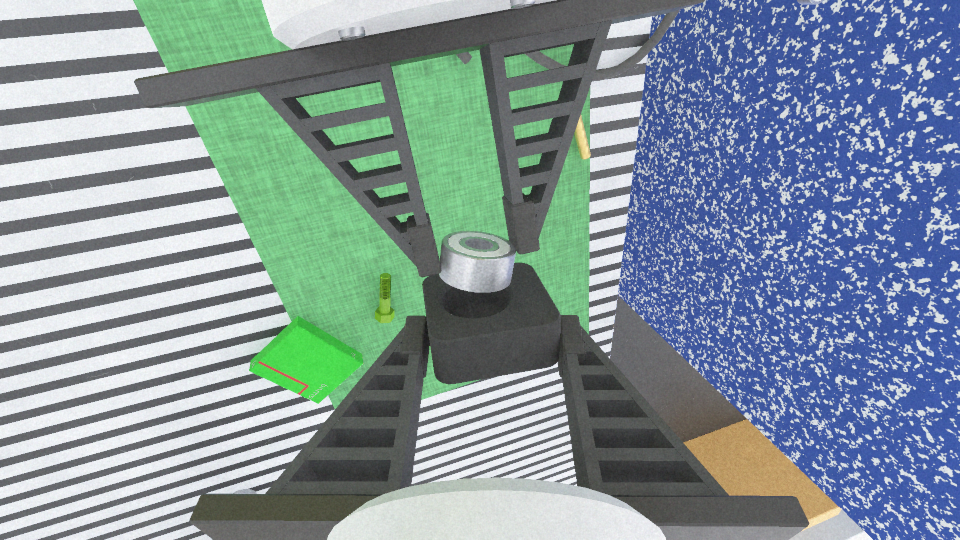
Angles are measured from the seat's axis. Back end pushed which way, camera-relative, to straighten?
Toward the camera.
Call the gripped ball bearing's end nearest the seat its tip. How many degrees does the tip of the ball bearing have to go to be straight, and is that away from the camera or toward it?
4°, away from the camera
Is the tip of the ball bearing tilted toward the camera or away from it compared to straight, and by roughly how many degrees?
Toward the camera, 4°
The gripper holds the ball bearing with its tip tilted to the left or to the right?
The tip is tilted to the left.
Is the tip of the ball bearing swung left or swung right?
It's swung left.
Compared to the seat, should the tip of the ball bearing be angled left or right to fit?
Right.
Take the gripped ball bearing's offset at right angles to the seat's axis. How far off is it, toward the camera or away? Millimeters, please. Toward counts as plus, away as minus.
+4.2 mm
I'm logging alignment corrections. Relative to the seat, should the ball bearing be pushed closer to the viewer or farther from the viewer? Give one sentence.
It should be pushed farther from the viewer.
